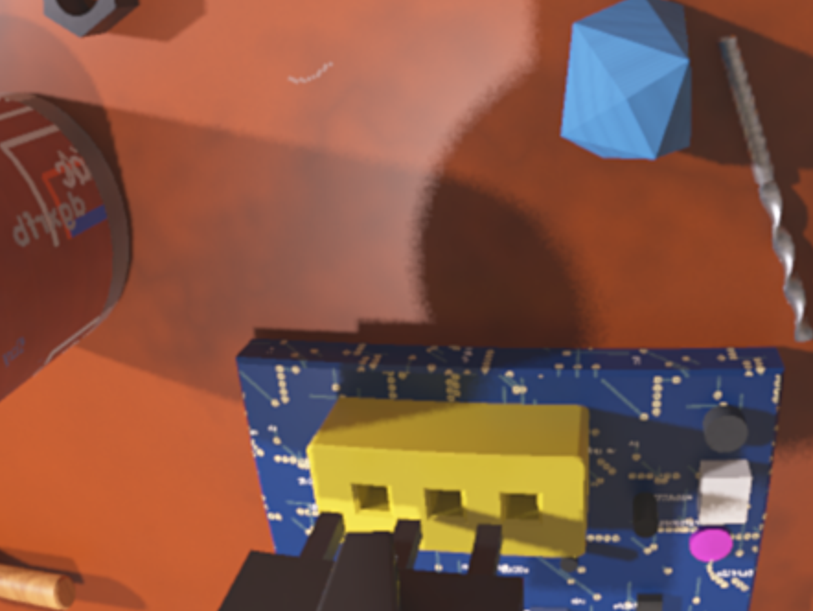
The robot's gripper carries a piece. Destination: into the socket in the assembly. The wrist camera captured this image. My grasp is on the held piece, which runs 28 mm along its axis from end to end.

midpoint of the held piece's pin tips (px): [410, 527]
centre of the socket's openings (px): [445, 505]
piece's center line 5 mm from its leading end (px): [403, 549]
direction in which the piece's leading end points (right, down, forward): [0.11, -0.31, 0.94]
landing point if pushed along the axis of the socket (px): [422, 493]
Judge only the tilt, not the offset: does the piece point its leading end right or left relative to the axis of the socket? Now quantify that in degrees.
1.0 degrees left
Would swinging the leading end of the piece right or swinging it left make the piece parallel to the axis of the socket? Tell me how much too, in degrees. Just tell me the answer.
1.0 degrees right
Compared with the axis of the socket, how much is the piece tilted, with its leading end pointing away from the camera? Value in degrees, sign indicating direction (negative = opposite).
-2.7
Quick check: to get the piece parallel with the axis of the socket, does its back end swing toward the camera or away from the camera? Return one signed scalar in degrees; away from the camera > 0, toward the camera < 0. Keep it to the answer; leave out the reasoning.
-2.7
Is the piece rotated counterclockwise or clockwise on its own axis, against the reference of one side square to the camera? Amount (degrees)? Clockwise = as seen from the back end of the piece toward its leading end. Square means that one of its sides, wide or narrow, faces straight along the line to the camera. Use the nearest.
18.2 degrees counterclockwise
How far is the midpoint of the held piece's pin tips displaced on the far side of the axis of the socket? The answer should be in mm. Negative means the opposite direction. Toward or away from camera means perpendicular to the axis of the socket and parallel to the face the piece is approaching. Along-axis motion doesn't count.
-1
